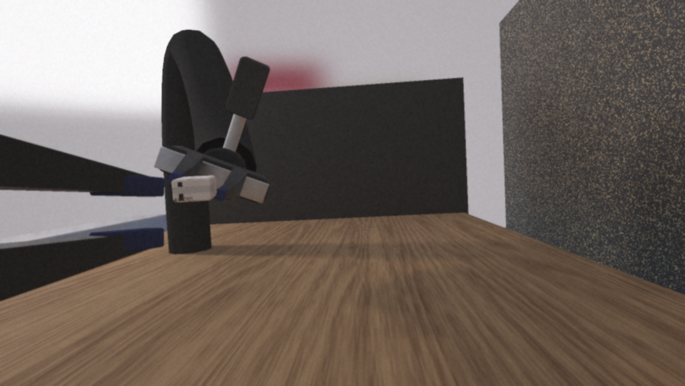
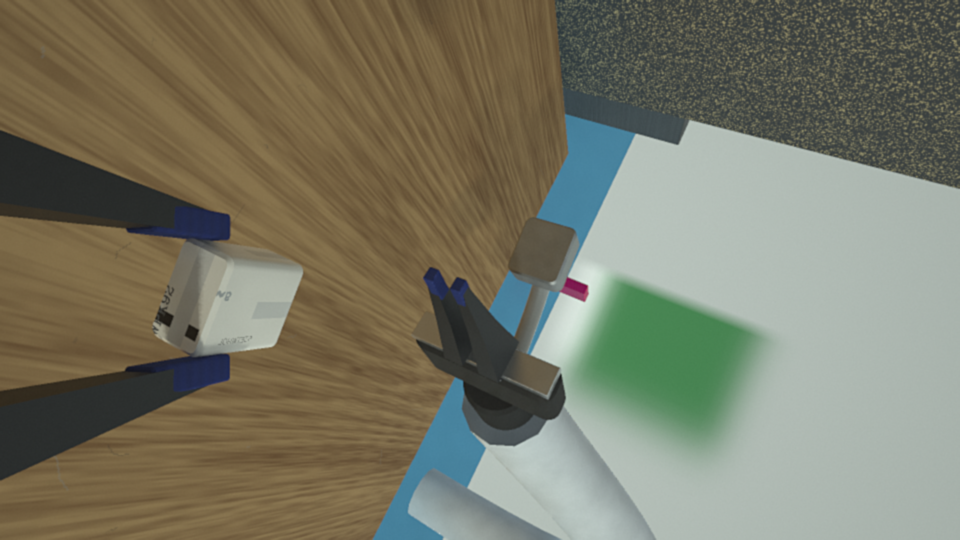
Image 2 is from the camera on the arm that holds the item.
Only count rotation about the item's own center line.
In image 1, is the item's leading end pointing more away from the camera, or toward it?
Toward
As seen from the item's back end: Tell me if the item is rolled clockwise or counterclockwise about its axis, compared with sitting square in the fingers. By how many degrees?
23 degrees clockwise
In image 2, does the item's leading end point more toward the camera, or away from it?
Away
